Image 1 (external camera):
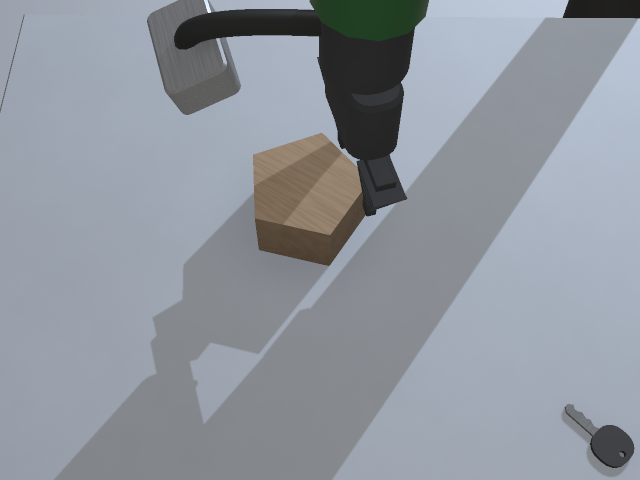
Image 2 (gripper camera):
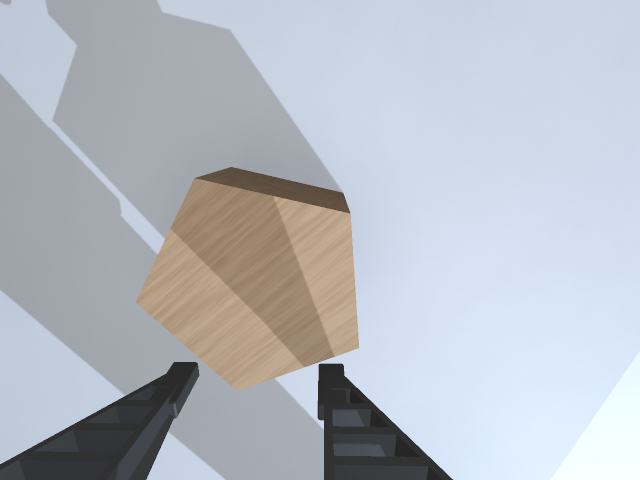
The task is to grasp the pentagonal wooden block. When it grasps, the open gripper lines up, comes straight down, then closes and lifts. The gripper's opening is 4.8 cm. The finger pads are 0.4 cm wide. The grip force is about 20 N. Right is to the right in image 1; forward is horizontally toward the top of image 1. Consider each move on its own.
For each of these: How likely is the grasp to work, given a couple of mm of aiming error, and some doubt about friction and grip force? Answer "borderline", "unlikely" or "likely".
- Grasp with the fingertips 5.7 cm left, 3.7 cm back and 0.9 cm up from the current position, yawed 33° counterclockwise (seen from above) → unlikely
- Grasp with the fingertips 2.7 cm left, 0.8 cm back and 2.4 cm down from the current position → unlikely
